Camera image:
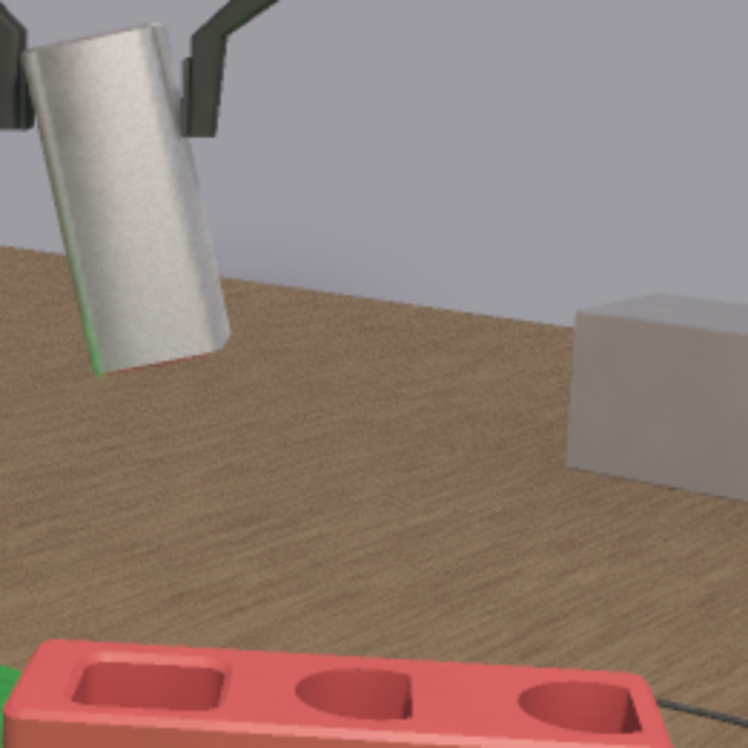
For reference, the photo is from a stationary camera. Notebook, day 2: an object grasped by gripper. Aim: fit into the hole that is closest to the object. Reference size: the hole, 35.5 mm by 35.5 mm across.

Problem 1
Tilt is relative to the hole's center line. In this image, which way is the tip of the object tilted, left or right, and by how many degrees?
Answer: Right, 14 degrees
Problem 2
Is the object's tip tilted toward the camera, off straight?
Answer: Yes.
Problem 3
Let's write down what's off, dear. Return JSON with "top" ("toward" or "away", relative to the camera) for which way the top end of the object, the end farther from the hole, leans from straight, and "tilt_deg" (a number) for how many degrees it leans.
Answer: {"top": "away", "tilt_deg": 2}
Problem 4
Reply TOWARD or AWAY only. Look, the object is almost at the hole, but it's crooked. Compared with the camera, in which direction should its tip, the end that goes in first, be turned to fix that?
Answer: AWAY
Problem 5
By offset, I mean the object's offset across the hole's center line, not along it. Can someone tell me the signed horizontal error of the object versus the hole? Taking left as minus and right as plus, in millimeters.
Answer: +1 mm
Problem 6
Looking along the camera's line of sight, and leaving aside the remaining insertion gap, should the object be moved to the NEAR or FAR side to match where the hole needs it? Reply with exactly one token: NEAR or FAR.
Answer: NEAR
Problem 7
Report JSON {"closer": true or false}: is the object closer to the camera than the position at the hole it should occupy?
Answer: {"closer": false}
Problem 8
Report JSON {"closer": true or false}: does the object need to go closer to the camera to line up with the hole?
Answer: {"closer": true}
